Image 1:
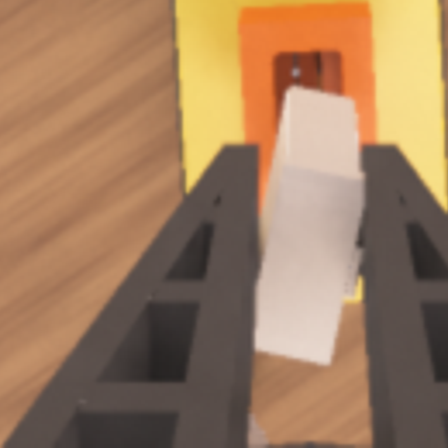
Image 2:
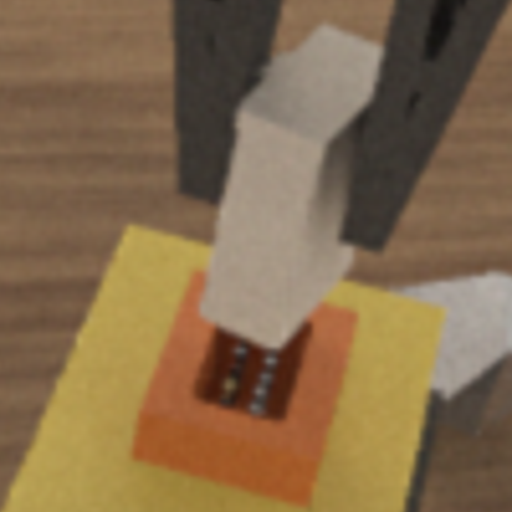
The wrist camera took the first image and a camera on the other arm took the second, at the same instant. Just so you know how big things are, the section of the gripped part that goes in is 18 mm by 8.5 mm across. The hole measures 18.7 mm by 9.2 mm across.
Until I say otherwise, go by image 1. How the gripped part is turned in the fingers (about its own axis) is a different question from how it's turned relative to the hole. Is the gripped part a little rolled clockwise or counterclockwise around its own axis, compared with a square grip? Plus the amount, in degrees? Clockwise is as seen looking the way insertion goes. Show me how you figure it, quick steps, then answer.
Across its leading end, its midline runs from [273, 156] to [340, 170]
Square in the fingers, that would run from [272, 163] to [341, 163]
So it's rolled about 12° clockwise
=> clockwise, 12 degrees

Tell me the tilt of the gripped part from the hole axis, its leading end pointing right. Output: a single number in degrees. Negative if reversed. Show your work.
Leading end at [307, 163]
20 mm back along its center line: [306, 243]
If it were straight, that would be at [310, 253]
The difference has a component of 3.2 px left
At about 9.32 px/mm, that's 3.2 / 9.32 = 0.3 mm
Its tail end leans asin(0.3 / 20) = 1° that way, so its leading end points right
=> 1

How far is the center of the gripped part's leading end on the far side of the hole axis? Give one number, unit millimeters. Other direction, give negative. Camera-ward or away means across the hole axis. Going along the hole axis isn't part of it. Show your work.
Image 1: leading end at [307, 163], hole at [310, 122]
Image 2: leading end at [275, 290], hole at [253, 359]
Let g be the gap along the axis, d the offset away from image 1's camera, and s the offset to the right in image 1
s ≈ -0.6 mm
In image 1 it looks 4.7 mm out along the axis: 0.42 g + 0.91 d = 4.7
In image 2 it looks 6.9 mm out along the axis: 0.83 g + 0.55 d + 0.04 s = 6.9
Solving: g = 7.1 mm, d = 1.9 mm
=> 1.9

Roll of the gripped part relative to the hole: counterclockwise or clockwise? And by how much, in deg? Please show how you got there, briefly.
Across its leading end, its midline runs from [273, 156] to [340, 170]
Matched to the hole, that would run from [272, 165] to [341, 161]
So it's rolled about 15° clockwise
=> clockwise, 15 degrees

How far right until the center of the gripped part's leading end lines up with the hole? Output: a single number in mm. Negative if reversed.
0.6
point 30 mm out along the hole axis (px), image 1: [315, 251]
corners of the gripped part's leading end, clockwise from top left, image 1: [288, 84], [356, 99], [325, 241], [258, 227]
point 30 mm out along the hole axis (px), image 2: [309, 95]
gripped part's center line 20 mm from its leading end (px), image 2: [315, 120]
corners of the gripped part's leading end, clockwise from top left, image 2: [275, 231], [353, 266], [275, 353], [195, 316]
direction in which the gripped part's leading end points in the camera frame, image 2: [-0.10, 0.86, 0.50]
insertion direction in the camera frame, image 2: [-0.10, 0.89, 0.45]
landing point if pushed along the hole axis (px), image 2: [262, 350]
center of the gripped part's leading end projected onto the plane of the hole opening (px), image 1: [306, 136]
